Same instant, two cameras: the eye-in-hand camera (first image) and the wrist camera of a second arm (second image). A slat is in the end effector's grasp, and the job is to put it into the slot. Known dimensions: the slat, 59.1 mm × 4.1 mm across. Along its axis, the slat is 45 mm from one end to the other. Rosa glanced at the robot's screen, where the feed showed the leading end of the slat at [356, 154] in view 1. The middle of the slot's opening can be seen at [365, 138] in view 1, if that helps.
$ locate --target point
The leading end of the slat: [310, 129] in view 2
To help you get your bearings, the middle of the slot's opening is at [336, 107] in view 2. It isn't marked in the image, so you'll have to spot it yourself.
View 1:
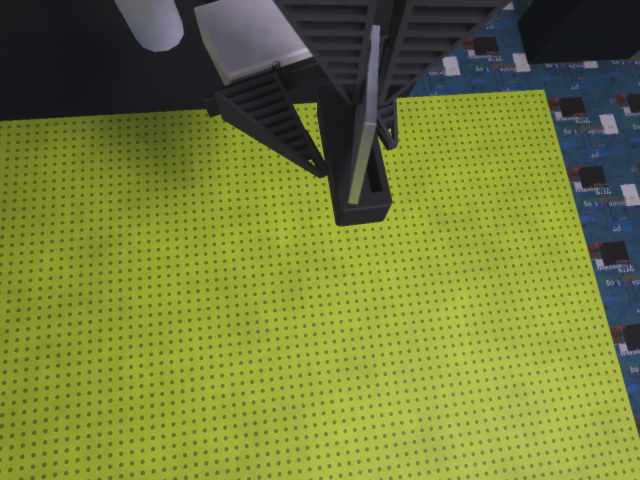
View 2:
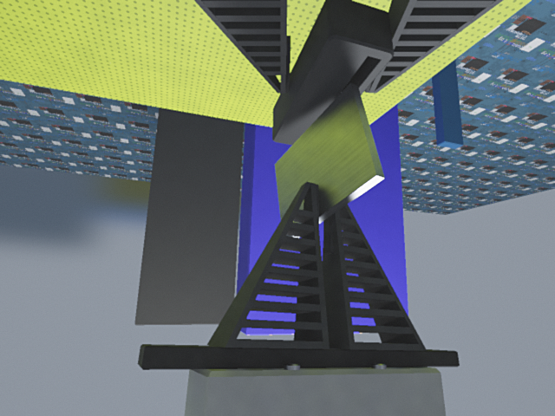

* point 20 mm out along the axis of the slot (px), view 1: [371, 111]
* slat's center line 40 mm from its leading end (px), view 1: [371, 80]
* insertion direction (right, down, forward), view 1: [-0.05, 0.34, 0.94]
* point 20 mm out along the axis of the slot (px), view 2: [339, 146]
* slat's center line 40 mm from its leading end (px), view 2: [324, 204]
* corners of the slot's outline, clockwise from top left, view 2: [367, 56], [381, 59], [315, 141], [306, 140]
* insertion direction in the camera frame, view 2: [0.01, -0.94, 0.33]
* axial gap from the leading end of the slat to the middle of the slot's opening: 0.0058 m
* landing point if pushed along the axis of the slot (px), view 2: [310, 119]
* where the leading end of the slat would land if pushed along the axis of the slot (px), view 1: [354, 160]

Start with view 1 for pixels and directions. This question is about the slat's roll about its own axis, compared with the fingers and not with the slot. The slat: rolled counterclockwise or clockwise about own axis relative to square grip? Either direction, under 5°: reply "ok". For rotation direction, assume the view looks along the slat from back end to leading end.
clockwise

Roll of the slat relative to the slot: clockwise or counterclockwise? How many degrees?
clockwise, 14.7°

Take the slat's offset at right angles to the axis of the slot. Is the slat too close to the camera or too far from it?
Too close

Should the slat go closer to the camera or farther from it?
Farther

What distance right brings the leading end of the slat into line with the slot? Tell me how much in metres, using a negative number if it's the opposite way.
0.0025

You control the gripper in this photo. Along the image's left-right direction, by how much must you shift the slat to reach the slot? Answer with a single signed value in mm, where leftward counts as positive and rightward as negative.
-2.5 mm

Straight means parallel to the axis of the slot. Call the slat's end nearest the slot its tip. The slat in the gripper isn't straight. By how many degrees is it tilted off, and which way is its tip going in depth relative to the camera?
11.0°, tip toward the camera

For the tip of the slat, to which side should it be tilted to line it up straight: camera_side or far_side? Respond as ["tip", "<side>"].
["tip", "far_side"]

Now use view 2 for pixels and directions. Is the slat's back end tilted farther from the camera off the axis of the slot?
no

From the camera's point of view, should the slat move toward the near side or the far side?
Toward the near side.

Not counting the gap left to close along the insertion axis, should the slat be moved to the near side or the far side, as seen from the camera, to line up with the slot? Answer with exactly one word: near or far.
near
